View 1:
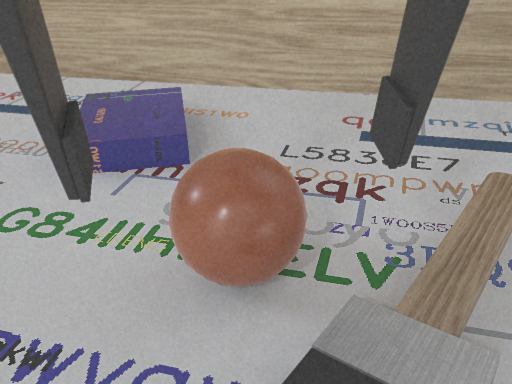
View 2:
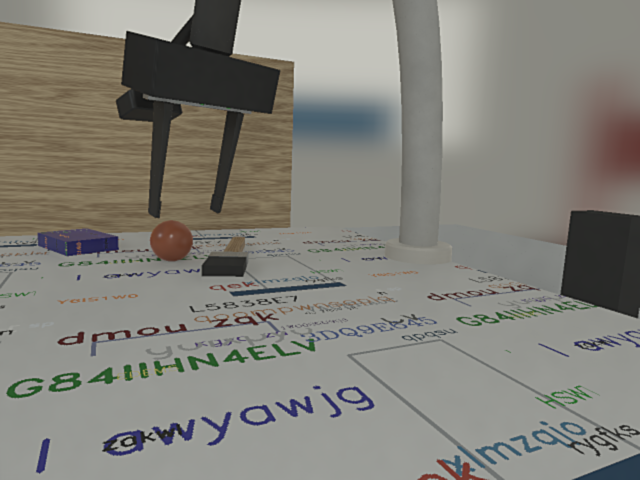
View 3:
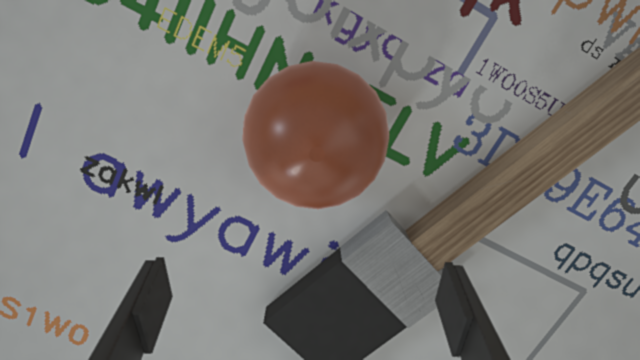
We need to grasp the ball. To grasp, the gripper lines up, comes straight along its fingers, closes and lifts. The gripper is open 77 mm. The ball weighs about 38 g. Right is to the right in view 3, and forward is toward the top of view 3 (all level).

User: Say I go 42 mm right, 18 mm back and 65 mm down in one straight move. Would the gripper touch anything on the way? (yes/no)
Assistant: yes
